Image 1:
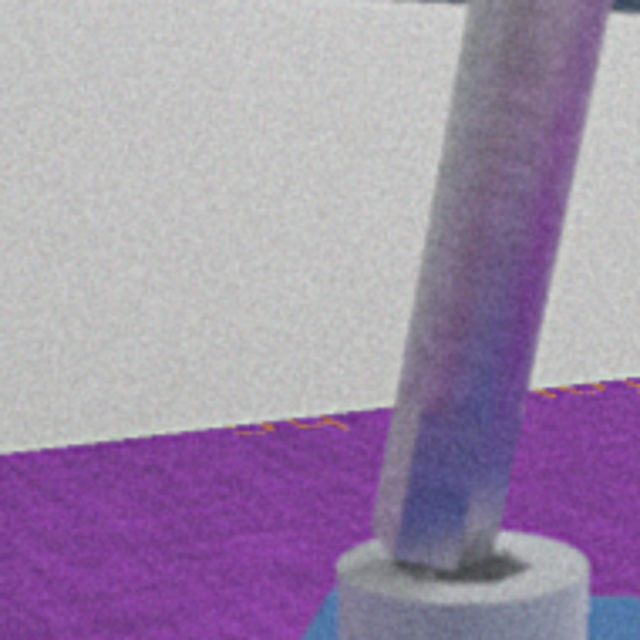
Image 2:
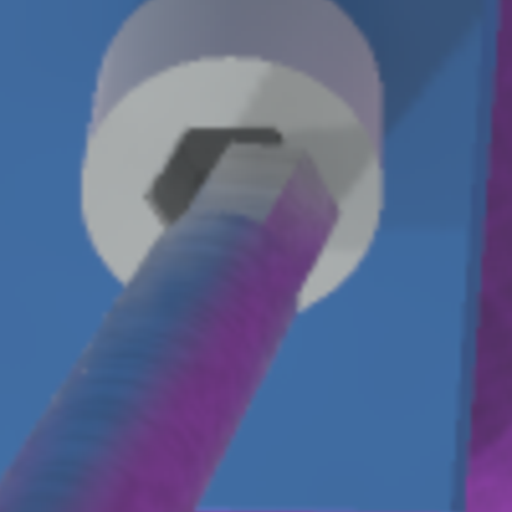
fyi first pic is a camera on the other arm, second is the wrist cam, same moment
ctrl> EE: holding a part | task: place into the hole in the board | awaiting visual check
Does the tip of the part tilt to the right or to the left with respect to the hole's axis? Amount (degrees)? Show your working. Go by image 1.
Tip at (430, 551)
30 mm back along its center line: (529, 57)
If it were straight, that would be at (427, 39)
The difference has a component of 100.5 px to the right
At about 17.85 px/mm, that's 100.5 / 17.85 = 5.6 mm
Its rear end leans asin(5.6 / 30) = 11° that way, so its tip points to the left
Final answer: 11° left
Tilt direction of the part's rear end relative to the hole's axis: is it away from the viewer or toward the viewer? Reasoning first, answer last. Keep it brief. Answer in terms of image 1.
If it were straight, the part would be seen about 73° from end-on
It's seen about 67° from end-on
Its rear end leans 73 - 67 = 6° toward the viewer, so its tip points away from the viewer
Final answer: Toward
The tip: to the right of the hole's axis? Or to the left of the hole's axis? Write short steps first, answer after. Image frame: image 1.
Tip at (430, 551), hole at (462, 564)
Gap along the axis ≈ 0.8 mm
Pushed straight in, it lands at (430, 563)
Its miss has a component of 32.2 px to the left
Scale that way ≈ 16.12 px/mm
Offset = 32.2 / 16.12 = 2.0 mm
Final answer: Left
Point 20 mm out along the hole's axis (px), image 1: (463, 234)
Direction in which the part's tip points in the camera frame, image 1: [-0.18, 0.84, 0.50]
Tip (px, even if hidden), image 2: (269, 203)
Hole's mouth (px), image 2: (230, 195)
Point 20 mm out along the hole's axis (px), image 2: (212, 407)
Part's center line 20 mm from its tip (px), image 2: (167, 377)
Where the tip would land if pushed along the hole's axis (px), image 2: (269, 195)
